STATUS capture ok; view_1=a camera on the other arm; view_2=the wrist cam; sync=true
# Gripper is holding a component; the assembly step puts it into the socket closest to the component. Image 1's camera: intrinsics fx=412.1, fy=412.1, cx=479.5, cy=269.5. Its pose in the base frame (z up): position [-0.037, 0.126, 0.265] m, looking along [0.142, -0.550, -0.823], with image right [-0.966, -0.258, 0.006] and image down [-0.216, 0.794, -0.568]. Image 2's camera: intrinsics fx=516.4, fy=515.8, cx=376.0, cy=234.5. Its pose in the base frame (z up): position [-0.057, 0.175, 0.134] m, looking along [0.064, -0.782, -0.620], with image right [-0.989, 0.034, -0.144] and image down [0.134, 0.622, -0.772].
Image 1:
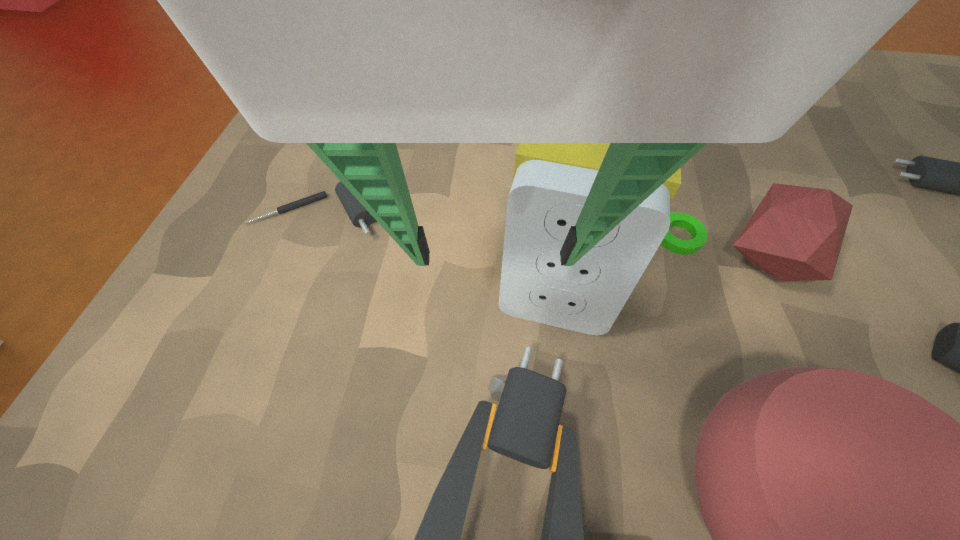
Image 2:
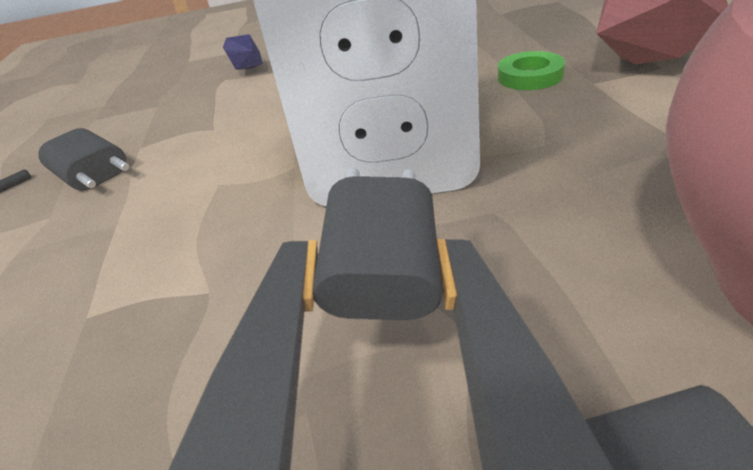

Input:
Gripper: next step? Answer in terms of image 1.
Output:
Swing the component's back end 4° right, pivoting on its tip. Roll it 9° counterclockwise, as seen from its back end. Shift the component 1.7 mm right and 5.1 mm farther from the camera. Then slide it straight in.
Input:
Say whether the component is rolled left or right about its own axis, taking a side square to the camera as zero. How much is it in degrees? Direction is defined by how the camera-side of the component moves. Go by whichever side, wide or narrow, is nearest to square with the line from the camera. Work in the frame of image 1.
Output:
Right, 11°
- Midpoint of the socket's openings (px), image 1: (557, 300)
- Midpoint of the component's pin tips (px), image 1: (544, 354)
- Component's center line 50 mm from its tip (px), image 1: (521, 440)
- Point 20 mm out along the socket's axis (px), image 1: (552, 327)
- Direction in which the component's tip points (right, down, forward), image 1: [0.32, -0.79, 0.53]
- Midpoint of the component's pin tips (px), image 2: (381, 173)
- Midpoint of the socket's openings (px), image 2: (383, 130)
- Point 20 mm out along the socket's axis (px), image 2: (385, 154)
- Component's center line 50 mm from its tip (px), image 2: (377, 274)
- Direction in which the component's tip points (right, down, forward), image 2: [0.02, -0.64, 0.77]
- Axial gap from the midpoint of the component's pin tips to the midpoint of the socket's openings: 40.6 mm
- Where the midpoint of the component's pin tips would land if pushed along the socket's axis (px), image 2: (377, 120)
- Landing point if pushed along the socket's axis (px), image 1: (555, 296)
